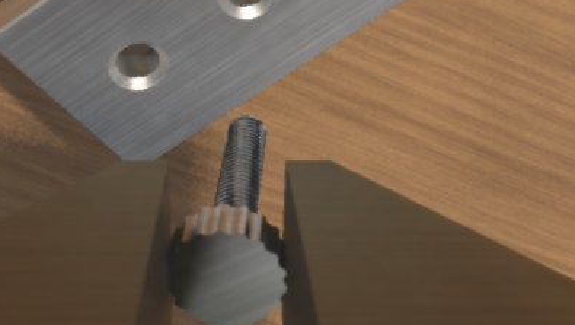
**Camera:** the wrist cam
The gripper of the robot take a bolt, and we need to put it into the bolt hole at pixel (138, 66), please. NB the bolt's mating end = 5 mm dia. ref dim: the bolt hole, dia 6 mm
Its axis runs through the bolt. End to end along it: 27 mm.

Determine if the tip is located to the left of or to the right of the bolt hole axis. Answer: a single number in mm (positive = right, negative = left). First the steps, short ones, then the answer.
Tip at (247, 131), bolt hole at (138, 66)
Gap along the axis ≈ 16.1 mm
Pushed straight in, it lands at (223, 53)
Its miss has a component of 85.1 px right
Scale that way ≈ 7.34 px/mm
Offset = 85.1 / 7.34 = 11.6 mm
Final answer: 11.6
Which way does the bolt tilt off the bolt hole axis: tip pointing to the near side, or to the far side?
Far side
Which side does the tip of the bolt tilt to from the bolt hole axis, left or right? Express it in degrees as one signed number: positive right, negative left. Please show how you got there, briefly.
Tip at (247, 131)
20 mm back along its center line: (232, 233)
If it were straight, that would be at (286, 256)
The difference has a component of 47.7 px left
At about 9.56 px/mm, that's 47.7 / 9.56 = 5.0 mm
Its back end leans asin(5.0 / 20) = 14° that way, so its tip points right
Final answer: 14
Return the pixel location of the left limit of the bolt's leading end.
(228, 133)
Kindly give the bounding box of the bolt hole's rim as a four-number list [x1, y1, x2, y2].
[116, 48, 160, 83]
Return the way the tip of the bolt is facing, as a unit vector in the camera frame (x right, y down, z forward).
[0.10, -0.43, 0.90]
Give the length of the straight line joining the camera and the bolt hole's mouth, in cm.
12.4 cm
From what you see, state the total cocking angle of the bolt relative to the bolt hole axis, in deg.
20
